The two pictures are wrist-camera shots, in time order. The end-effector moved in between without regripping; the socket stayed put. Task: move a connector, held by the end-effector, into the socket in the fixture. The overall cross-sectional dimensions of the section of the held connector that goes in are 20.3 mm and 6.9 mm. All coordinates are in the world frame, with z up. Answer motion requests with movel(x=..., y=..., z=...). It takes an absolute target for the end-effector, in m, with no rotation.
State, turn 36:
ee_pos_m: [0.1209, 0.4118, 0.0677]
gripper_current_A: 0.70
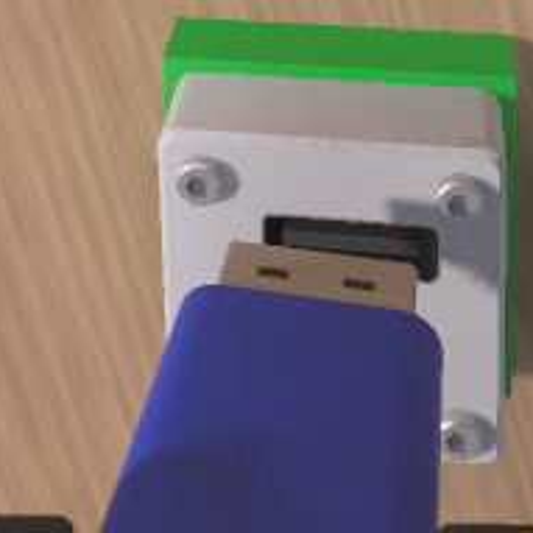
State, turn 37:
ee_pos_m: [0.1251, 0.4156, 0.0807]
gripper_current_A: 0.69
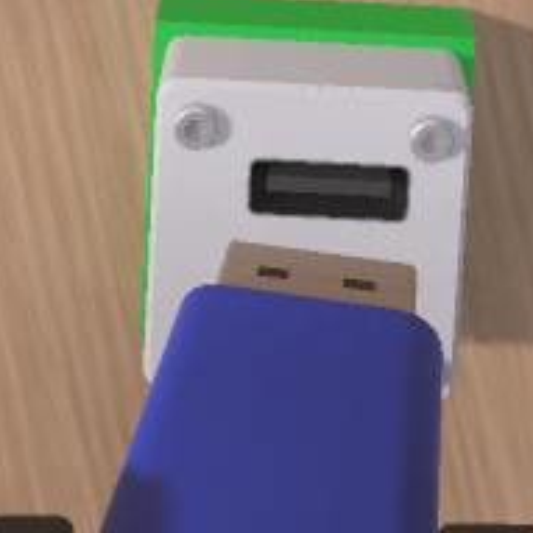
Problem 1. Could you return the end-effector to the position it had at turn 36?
movel(x=0.1209, y=0.4118, z=0.0677)
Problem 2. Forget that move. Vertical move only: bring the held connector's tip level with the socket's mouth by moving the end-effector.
movel(x=0.1251, y=0.4156, z=0.0543)
